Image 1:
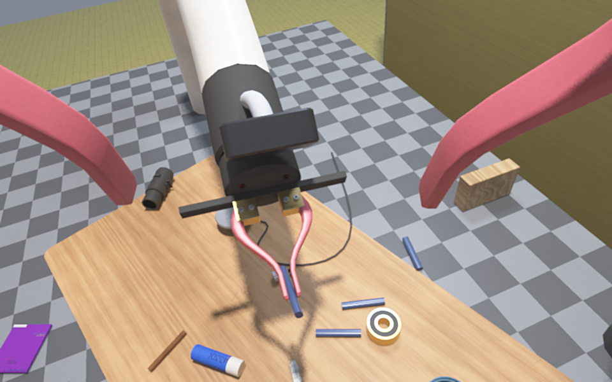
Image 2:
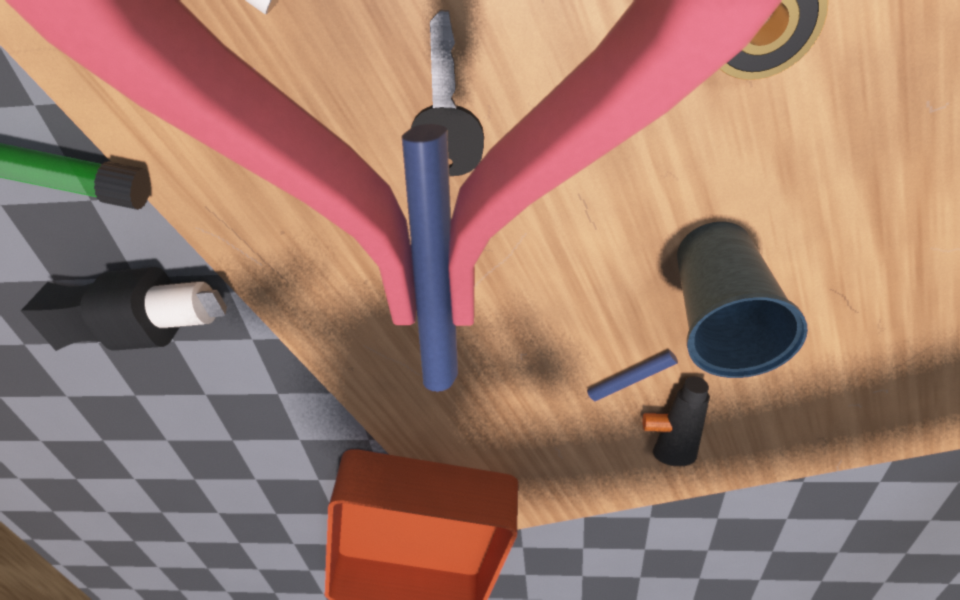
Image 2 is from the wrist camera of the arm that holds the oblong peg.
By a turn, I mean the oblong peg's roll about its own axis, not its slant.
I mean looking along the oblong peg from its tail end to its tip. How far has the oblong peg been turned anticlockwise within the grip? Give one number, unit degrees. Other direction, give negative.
-19

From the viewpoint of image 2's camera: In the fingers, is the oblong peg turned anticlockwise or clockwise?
Clockwise

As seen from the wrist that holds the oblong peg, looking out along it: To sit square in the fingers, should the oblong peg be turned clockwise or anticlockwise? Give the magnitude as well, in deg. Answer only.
Anticlockwise, 19°

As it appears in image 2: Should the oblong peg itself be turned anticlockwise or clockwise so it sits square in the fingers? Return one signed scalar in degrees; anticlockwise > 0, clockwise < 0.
19
